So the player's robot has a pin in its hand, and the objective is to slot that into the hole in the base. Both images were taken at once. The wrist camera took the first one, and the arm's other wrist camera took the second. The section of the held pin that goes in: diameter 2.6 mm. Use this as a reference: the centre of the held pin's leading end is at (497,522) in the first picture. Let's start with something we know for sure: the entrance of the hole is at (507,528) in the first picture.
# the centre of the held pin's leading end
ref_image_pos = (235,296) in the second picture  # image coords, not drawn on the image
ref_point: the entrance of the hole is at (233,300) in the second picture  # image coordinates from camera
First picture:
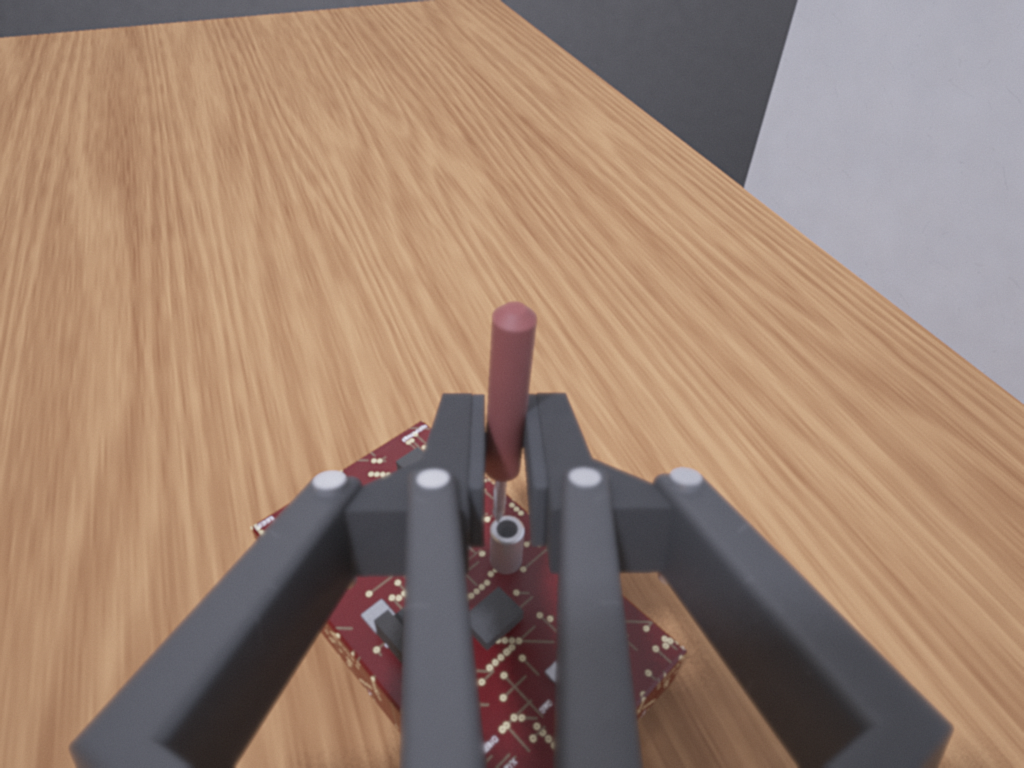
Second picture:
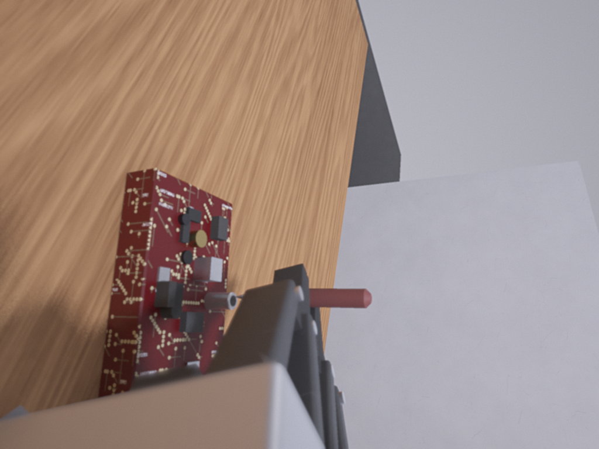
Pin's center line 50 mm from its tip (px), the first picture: (512,347)
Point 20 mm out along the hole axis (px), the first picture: (509,472)
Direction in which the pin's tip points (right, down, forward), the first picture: [-0.06, 0.73, 0.68]
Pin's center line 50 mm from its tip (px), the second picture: (349,298)
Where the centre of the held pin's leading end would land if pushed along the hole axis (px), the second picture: (231,296)
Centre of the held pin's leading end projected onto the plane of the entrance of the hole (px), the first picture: (497,527)

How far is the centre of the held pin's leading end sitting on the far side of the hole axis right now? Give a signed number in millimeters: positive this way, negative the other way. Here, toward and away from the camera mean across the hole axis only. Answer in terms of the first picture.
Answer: 0.2

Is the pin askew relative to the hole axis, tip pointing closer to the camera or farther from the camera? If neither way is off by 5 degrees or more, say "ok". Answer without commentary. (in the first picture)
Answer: ok

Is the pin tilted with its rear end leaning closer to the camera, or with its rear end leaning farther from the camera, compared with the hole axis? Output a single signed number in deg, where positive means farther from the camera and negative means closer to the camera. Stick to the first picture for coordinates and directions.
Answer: 1

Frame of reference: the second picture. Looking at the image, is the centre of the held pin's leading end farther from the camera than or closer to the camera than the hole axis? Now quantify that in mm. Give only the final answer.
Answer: Closer, 1.3 mm

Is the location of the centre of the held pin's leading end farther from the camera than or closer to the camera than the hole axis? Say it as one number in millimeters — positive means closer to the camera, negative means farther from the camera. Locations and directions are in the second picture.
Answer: 1.3
